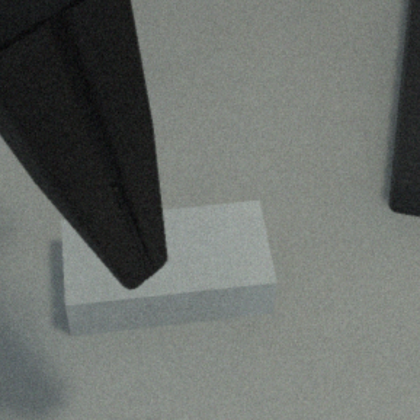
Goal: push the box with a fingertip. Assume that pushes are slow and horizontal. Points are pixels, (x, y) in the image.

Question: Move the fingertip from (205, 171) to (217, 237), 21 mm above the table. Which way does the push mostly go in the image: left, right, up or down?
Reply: down

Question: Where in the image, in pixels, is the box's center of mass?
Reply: (167, 266)

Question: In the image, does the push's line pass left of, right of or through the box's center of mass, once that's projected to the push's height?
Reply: Right of it

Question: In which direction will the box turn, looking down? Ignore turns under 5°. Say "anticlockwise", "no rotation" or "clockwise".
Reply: clockwise
